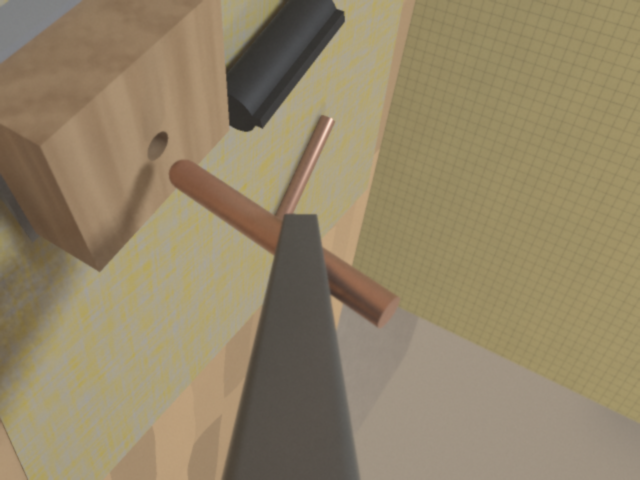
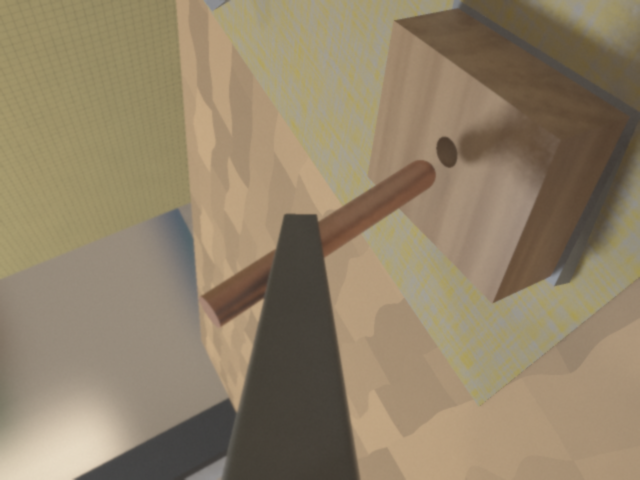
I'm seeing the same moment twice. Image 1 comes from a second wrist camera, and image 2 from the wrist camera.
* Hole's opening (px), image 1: [157, 146]
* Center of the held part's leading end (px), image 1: [174, 168]
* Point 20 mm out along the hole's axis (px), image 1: [226, 183]
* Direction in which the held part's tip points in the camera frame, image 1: [-0.77, -0.50, 0.40]
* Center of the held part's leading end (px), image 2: [430, 168]
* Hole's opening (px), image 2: [446, 152]
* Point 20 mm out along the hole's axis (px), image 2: [379, 173]
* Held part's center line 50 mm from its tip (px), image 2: [260, 279]
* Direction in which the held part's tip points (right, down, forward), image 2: [0.77, -0.50, 0.40]
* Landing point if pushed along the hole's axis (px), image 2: [454, 160]
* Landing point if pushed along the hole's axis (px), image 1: [149, 154]
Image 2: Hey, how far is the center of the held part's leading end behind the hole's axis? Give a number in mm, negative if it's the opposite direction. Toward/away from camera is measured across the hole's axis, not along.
-2.1
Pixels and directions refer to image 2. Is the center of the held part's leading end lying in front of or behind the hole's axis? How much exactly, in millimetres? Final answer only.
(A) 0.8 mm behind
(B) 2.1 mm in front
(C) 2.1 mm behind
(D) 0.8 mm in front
B
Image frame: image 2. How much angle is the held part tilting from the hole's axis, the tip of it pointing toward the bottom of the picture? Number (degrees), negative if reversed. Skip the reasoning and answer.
-12
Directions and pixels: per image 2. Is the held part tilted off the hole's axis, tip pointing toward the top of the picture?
Yes
